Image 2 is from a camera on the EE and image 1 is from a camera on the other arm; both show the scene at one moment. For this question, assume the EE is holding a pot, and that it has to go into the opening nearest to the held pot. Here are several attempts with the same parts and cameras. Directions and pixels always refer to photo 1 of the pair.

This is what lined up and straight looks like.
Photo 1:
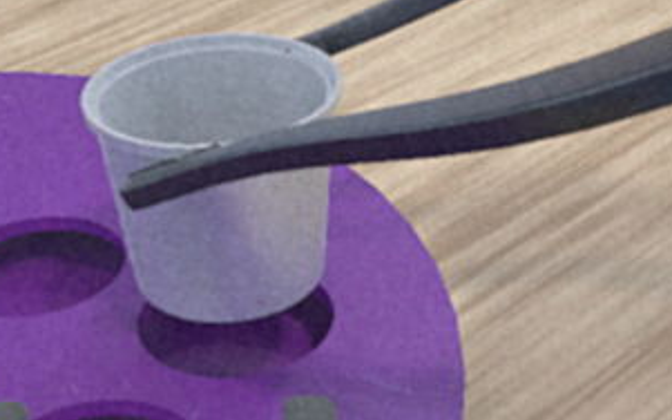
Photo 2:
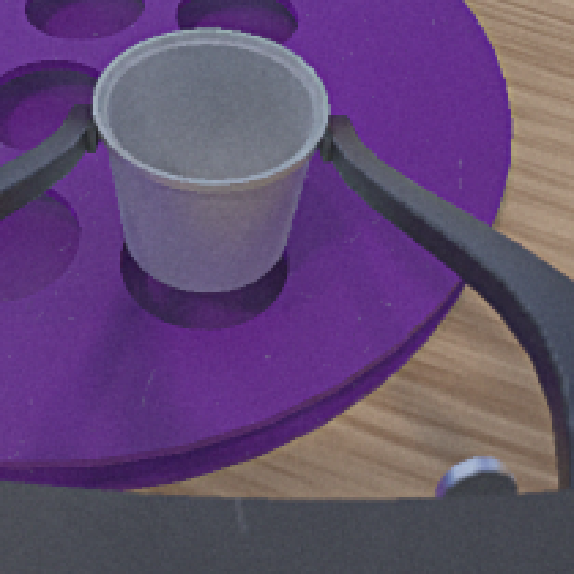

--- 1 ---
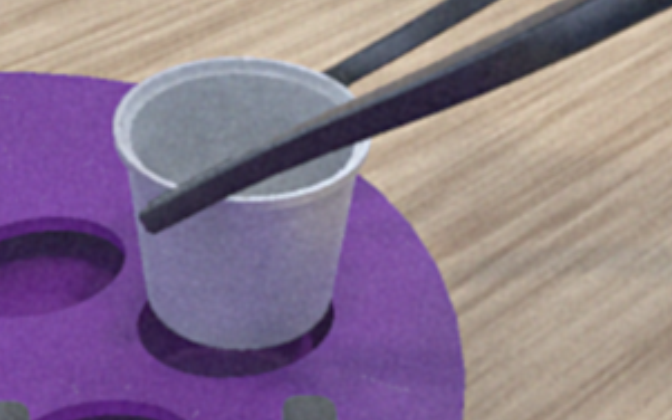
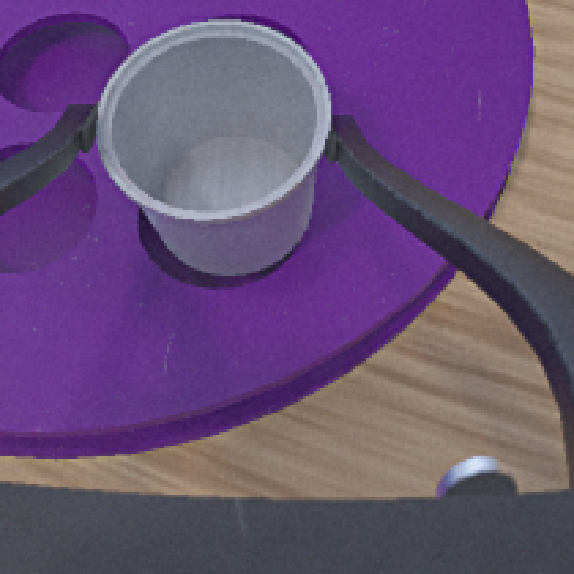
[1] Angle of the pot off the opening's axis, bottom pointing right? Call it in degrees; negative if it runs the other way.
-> -5
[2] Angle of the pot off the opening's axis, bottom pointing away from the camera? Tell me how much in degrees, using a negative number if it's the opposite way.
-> 7
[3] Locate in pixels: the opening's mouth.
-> (235, 316)
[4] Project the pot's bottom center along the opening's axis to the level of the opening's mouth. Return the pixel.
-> (241, 308)

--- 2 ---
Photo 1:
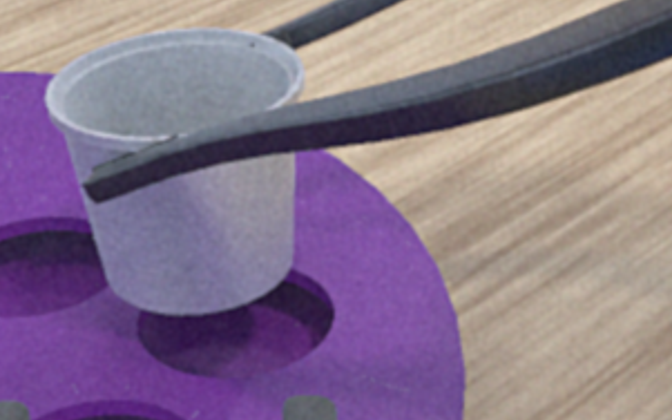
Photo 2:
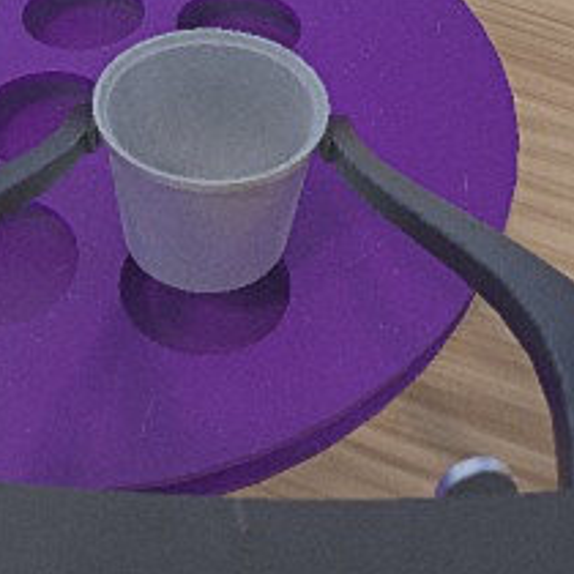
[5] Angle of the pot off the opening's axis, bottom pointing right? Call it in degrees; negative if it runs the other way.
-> 1
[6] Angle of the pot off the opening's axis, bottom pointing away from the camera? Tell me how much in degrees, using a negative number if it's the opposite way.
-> 0
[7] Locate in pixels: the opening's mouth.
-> (235, 316)
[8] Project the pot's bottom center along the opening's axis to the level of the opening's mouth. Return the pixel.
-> (205, 311)
